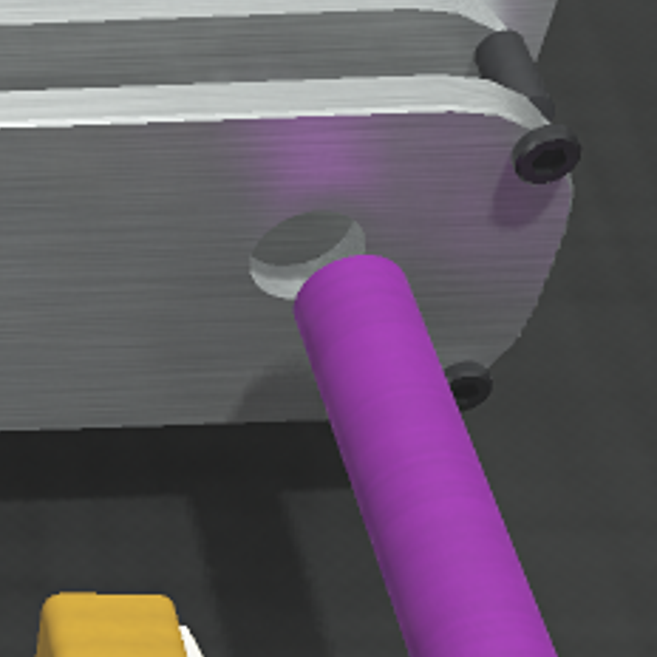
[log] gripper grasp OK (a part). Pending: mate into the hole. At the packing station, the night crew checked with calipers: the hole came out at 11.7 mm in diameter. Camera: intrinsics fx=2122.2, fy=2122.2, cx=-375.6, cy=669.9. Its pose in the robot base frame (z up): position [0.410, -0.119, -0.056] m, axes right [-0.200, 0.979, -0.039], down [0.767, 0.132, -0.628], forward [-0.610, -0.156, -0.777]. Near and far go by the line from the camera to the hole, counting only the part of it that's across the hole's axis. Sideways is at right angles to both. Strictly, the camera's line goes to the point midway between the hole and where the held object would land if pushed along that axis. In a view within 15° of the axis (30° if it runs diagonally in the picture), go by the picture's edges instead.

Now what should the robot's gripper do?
Move the part 2.6 mm left and 2.2 mm toward the camera. Then guide it straight in.
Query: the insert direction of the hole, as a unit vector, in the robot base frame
[-0.98, -0.21, 0.00]
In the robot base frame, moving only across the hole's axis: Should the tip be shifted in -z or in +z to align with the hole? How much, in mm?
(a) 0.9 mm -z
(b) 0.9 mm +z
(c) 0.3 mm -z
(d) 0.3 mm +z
b
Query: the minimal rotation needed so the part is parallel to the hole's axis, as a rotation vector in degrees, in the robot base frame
[0, 1, -1]
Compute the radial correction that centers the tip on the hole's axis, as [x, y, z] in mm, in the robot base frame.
[0.7, -3.2, 0.9]
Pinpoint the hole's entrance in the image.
(307, 255)
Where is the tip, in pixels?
(347, 292)
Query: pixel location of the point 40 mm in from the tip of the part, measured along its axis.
(454, 581)
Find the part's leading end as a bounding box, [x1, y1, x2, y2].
[300, 256, 395, 328]
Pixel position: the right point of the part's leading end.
(394, 275)
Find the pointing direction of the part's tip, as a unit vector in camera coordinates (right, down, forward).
[-0.02, -0.77, 0.64]
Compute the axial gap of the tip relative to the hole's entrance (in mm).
4.9 mm
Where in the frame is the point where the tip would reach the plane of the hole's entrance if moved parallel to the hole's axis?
(337, 261)
